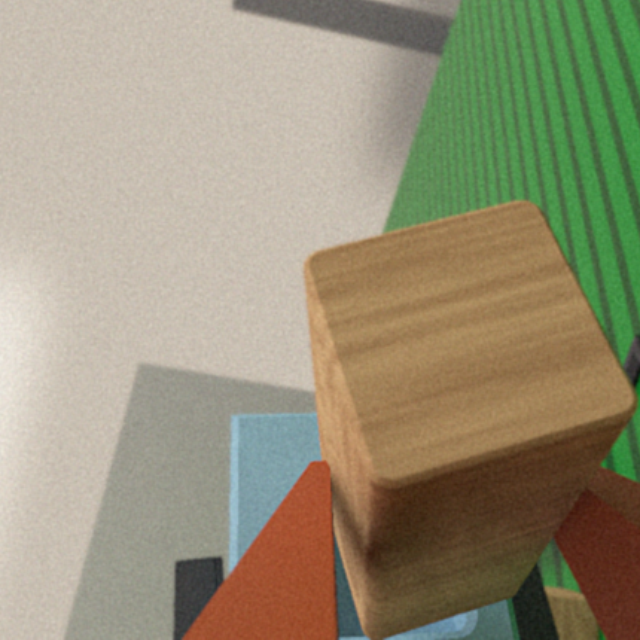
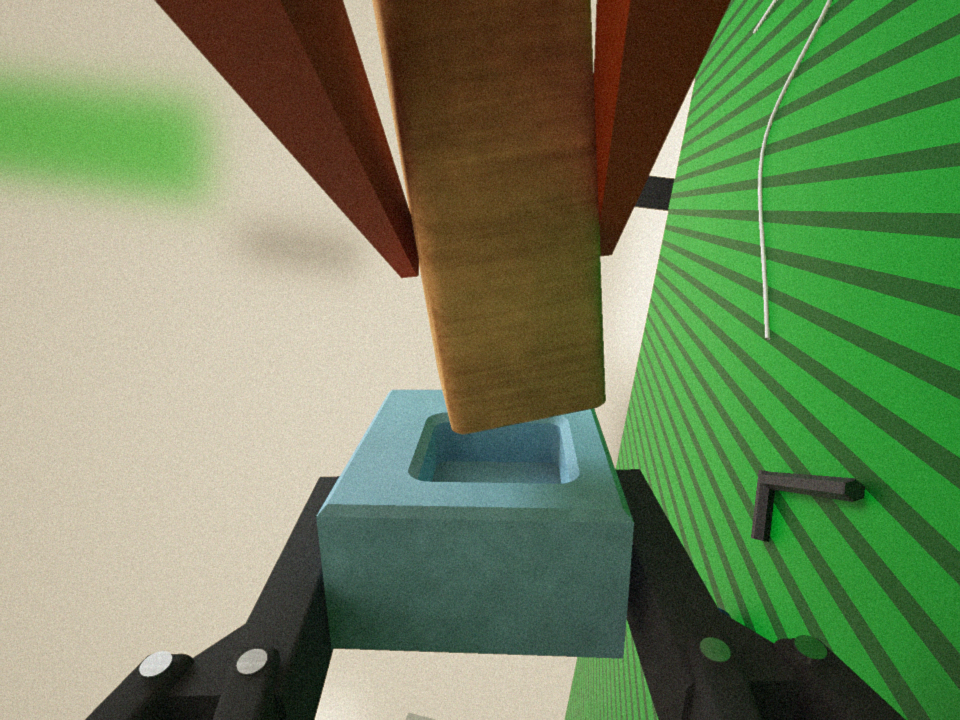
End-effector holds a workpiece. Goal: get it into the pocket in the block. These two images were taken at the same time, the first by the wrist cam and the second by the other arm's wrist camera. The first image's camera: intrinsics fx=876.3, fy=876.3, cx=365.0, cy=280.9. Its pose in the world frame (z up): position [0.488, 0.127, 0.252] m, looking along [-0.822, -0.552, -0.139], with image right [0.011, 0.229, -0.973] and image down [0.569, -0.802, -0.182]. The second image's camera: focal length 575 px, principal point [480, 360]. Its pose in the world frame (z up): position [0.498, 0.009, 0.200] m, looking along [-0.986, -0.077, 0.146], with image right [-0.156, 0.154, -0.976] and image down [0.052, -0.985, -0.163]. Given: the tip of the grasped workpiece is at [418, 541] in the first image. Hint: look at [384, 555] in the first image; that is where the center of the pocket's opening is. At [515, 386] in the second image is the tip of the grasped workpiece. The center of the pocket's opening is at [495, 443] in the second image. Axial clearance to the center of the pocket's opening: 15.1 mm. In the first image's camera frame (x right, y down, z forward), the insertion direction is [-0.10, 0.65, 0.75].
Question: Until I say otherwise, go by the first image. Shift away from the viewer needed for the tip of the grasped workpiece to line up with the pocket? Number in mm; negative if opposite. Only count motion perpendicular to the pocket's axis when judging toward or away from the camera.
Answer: 2
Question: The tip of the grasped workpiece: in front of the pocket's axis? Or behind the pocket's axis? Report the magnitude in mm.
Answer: 2 mm in front
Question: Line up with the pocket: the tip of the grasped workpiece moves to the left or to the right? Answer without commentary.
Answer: Left
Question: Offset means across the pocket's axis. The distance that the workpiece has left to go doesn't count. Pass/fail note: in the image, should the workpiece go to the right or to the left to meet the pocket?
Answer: To the left
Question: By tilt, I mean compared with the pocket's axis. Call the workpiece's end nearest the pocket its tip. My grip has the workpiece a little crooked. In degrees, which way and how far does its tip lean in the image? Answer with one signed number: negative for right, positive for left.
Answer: -2°
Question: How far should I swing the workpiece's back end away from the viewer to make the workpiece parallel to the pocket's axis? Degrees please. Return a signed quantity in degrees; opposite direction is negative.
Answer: 10
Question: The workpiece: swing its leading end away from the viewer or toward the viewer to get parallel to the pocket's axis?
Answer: Toward
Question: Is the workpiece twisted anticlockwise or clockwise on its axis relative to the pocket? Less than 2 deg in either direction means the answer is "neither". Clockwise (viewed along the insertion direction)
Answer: Anticlockwise
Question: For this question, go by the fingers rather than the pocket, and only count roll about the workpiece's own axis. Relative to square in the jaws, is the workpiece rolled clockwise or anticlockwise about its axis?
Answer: Anticlockwise
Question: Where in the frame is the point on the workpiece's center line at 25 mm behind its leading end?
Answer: [427, 499]
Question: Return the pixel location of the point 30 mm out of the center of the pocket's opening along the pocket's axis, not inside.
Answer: [404, 487]
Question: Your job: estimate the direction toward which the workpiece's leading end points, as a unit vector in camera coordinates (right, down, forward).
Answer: [-0.01, 0.53, 0.85]
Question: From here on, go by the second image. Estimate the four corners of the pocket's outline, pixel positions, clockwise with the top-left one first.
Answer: [435, 415], [559, 416], [571, 479], [415, 476]
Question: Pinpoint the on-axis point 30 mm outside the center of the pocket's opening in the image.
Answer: [494, 314]
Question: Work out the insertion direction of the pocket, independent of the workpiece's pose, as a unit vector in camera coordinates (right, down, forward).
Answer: [0.01, 0.95, 0.30]
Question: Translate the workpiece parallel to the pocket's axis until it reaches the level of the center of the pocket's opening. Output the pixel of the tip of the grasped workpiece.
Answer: [514, 451]
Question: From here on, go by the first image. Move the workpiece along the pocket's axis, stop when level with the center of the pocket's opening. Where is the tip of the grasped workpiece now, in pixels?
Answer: [408, 572]
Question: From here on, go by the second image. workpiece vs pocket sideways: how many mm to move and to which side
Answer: 4 mm, left
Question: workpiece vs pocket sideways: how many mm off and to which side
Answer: 4 mm, right
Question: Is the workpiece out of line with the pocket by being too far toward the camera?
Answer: Yes
